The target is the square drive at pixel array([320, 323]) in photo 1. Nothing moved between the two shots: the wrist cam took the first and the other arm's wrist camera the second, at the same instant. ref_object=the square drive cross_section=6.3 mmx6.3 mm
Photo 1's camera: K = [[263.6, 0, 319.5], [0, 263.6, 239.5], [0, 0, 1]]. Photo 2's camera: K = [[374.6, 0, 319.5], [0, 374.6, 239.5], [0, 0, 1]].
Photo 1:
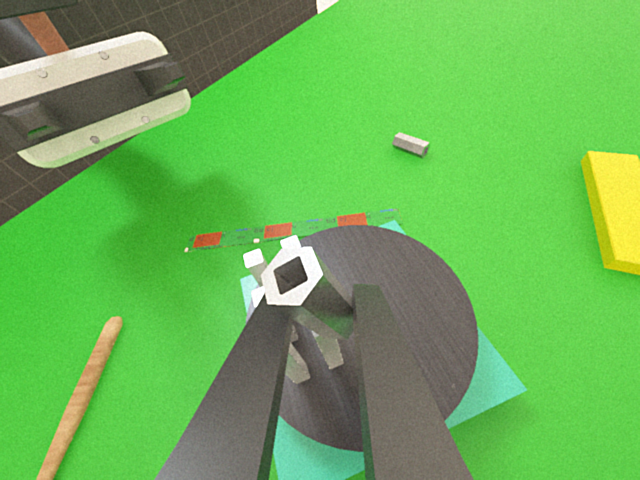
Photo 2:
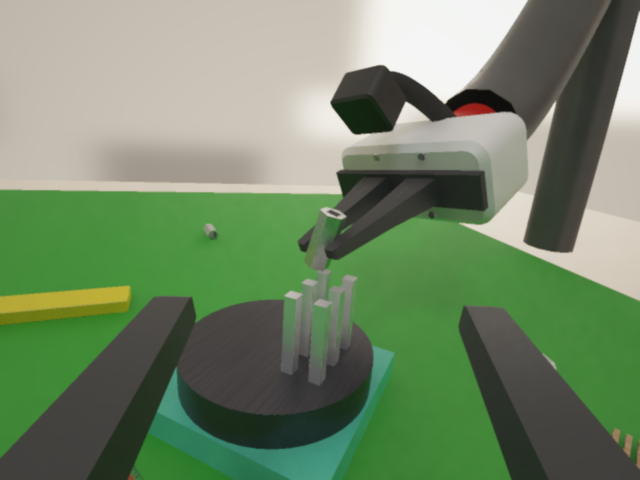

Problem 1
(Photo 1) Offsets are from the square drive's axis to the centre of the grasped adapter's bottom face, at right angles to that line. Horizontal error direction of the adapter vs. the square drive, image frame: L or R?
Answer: R

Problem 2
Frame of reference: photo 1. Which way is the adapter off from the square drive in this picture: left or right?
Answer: right

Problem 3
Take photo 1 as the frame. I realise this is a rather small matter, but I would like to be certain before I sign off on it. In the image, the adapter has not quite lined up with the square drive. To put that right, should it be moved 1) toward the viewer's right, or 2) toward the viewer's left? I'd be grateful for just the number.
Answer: 2

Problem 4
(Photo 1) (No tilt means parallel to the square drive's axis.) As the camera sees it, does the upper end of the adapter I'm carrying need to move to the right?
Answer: Yes

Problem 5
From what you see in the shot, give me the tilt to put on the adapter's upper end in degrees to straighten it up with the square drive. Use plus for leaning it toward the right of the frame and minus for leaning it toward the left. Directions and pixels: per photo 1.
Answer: 14°
